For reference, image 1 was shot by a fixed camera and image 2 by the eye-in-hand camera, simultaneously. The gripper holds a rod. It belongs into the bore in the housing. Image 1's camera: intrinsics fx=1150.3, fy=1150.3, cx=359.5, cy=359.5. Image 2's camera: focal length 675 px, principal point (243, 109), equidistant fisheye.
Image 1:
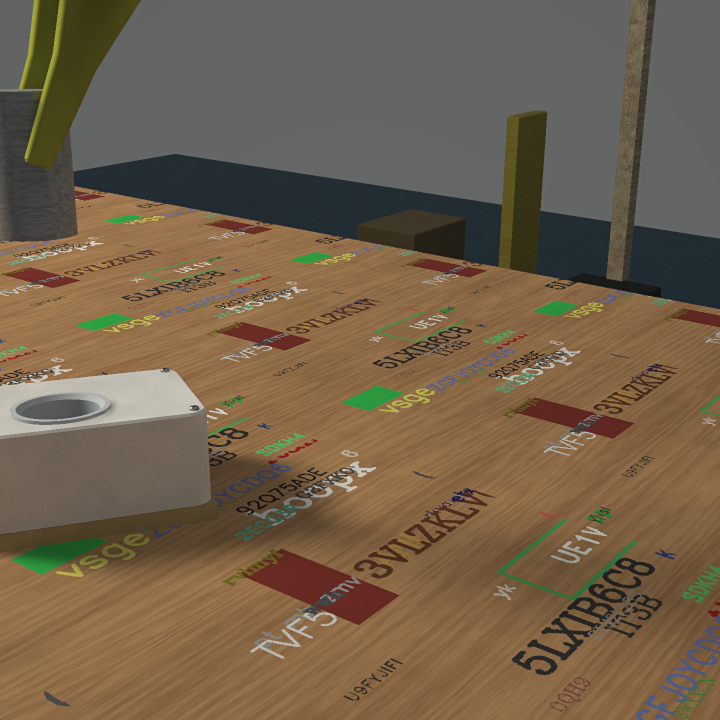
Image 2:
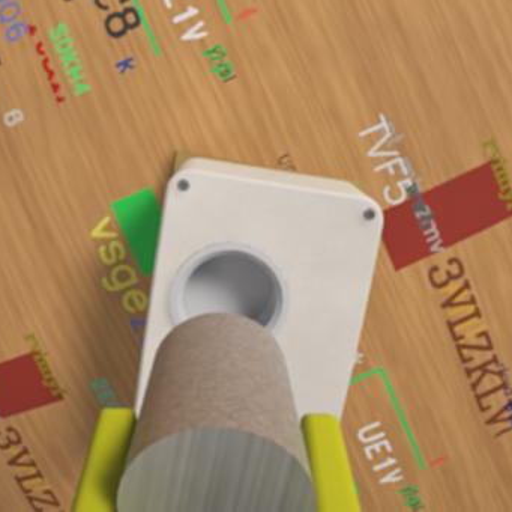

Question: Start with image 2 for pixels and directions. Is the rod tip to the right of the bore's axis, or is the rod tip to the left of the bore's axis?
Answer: left

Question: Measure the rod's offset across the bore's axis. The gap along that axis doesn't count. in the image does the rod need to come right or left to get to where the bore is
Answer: right

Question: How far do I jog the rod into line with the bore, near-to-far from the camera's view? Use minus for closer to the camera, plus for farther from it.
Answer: +4 mm

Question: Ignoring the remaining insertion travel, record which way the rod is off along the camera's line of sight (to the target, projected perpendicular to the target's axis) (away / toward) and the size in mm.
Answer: Toward, 4 mm

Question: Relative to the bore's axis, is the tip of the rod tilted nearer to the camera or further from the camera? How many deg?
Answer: 0°

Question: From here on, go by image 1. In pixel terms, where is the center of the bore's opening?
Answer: (60, 406)

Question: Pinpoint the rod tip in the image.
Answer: (36, 235)

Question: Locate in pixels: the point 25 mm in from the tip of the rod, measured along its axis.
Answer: (31, 170)

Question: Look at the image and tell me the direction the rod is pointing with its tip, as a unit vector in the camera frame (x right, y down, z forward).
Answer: [0.01, 0.97, 0.26]

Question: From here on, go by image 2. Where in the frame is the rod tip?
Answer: (219, 375)

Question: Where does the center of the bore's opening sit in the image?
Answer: (229, 301)

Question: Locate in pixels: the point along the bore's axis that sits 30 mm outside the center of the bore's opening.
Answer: (230, 332)

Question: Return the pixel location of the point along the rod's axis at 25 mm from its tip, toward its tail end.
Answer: (218, 425)

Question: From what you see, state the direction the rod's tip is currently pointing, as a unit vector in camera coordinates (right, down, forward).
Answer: [-0.02, -0.02, 1.00]

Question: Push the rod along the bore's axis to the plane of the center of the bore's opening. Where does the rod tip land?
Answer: (221, 288)

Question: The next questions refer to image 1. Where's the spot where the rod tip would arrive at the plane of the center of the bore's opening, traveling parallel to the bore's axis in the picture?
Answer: (51, 409)

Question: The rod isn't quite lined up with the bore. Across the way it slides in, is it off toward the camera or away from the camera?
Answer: toward

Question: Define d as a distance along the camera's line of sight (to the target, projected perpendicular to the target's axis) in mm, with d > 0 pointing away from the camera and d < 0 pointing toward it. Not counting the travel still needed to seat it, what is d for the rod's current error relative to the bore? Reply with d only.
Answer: -4
